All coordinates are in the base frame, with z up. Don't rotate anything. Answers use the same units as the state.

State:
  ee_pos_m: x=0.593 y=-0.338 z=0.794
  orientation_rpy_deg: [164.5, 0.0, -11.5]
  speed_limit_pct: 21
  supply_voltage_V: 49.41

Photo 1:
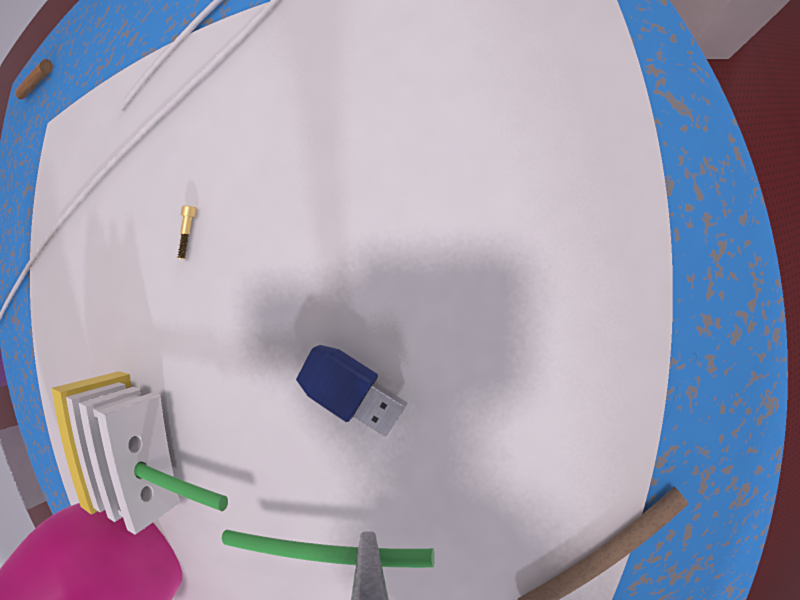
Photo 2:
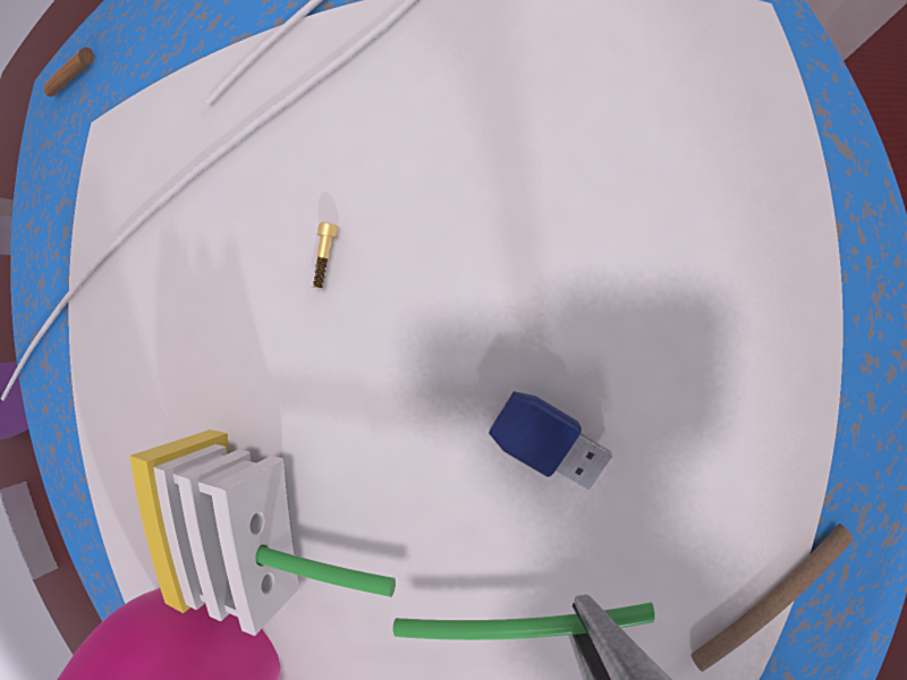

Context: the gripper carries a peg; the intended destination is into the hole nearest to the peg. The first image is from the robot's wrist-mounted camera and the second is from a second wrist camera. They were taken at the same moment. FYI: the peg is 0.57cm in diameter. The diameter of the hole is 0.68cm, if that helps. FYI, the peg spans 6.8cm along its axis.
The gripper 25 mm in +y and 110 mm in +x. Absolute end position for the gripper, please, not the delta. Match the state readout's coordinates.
x=0.703 y=-0.313 z=0.794
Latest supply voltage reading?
49.41 V
